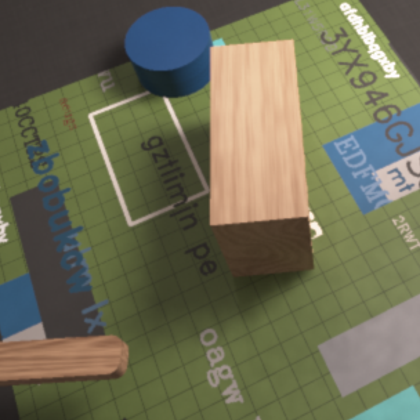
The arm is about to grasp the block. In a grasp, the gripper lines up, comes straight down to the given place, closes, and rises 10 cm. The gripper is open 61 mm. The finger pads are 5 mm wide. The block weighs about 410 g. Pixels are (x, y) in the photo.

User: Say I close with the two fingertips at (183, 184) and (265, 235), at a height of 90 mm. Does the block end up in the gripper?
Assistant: No.
